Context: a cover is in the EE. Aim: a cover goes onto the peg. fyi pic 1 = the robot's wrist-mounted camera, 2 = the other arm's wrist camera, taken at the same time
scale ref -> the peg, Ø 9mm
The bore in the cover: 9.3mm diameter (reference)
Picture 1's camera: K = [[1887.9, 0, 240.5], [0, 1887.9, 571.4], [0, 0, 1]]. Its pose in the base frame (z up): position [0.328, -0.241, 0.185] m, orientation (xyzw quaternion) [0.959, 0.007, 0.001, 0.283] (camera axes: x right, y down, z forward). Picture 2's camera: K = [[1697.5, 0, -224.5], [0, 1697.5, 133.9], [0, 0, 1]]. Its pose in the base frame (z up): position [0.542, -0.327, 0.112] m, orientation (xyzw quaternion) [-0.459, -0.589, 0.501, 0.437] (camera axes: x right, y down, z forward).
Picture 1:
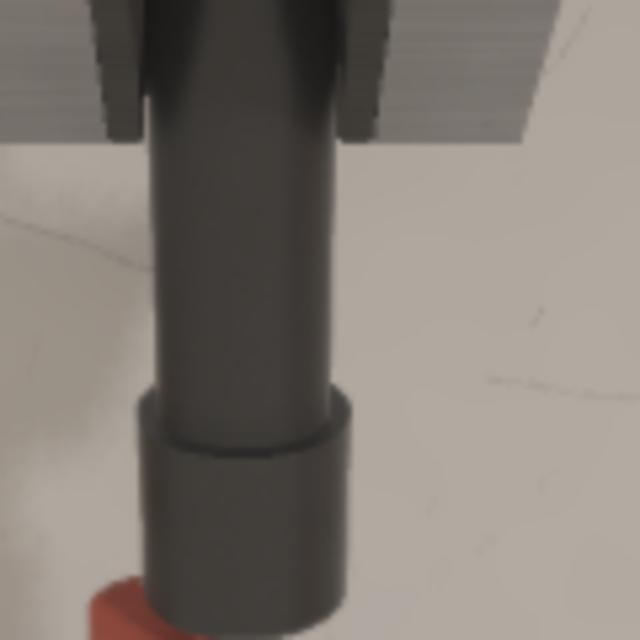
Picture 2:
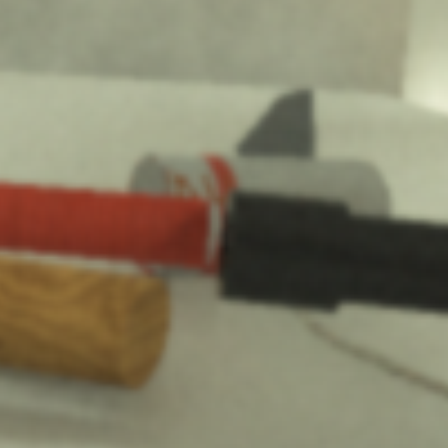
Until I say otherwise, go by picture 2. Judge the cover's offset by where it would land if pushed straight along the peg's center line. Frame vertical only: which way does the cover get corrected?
Toward the top
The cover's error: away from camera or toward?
Toward the camera.
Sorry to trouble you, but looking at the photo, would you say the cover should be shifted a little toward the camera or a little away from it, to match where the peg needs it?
away
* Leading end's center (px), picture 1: [245, 589]
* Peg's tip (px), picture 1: [153, 609]
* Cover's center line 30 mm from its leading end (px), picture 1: [242, 161]
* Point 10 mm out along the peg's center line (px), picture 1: [151, 483]
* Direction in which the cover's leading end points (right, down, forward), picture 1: [0.01, 0.86, 0.52]
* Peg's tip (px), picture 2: [207, 234]
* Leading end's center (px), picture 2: [224, 244]
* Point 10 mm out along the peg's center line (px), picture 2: [288, 241]
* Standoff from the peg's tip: 1.8 mm
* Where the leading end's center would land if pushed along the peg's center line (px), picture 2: [209, 242]
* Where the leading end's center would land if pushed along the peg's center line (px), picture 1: [244, 610]
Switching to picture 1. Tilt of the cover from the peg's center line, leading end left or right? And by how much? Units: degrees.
Right, 1.2°
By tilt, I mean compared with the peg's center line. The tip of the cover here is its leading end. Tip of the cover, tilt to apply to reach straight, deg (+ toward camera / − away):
-1.7°
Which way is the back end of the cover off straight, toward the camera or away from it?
Away from the camera, by 1.7°.
